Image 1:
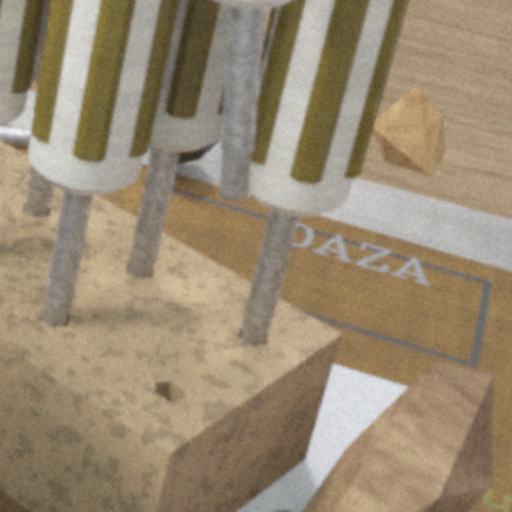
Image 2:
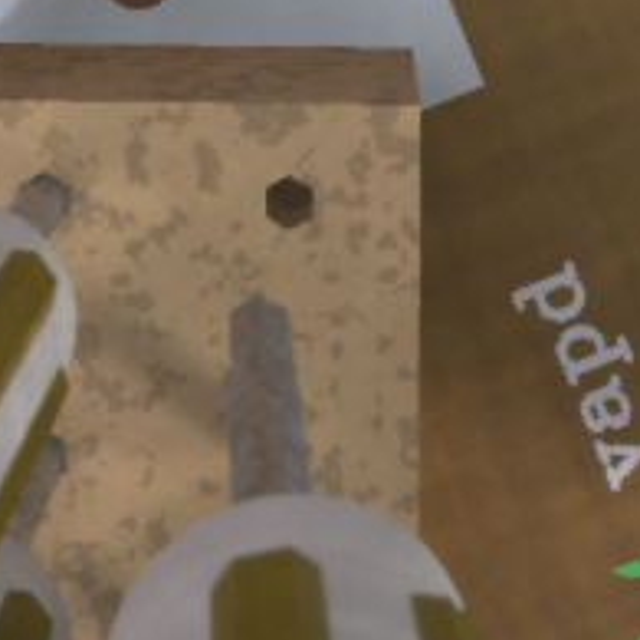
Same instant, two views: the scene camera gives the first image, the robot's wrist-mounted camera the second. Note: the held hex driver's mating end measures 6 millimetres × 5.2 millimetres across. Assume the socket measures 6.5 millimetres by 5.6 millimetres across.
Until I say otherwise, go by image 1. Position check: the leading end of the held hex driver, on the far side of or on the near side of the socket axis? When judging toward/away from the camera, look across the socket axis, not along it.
near side
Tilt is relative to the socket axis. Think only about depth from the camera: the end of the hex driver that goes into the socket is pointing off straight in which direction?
Away from the camera
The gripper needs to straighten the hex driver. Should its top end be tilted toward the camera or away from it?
away
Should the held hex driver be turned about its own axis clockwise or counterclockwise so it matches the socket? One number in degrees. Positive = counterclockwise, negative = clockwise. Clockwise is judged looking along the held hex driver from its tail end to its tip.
-2
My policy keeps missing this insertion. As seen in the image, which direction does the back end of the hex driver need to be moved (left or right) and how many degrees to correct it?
Right, 8 degrees
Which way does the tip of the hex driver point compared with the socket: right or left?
Right
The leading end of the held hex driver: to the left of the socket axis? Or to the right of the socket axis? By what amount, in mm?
right, 3 mm
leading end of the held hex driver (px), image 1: (233, 194)
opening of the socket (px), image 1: (170, 390)
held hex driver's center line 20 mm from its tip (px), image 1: (240, 99)
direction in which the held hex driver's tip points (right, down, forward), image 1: [0.01, 0.86, 0.52]
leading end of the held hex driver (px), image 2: (258, 324)
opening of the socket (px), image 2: (288, 203)
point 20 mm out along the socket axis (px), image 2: (278, 259)
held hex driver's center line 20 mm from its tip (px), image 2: (269, 447)
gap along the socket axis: 48 mm
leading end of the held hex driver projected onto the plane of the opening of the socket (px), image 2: (287, 174)
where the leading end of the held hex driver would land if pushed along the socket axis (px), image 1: (184, 398)
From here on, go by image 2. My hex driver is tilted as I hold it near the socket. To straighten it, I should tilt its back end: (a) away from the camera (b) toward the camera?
b
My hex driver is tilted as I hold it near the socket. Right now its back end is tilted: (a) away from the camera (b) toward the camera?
a
